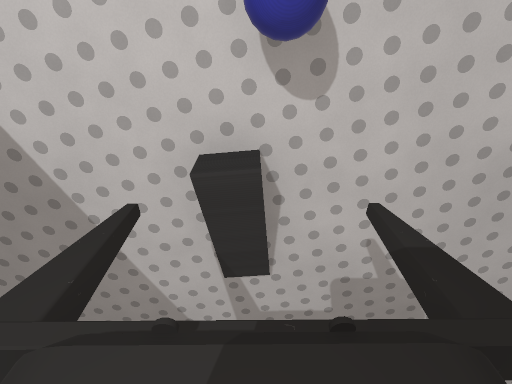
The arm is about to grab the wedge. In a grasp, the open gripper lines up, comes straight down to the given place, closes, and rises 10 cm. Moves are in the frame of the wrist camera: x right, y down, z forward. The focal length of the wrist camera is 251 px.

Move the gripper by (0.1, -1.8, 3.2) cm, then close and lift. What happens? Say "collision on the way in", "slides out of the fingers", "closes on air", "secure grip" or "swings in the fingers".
secure grip
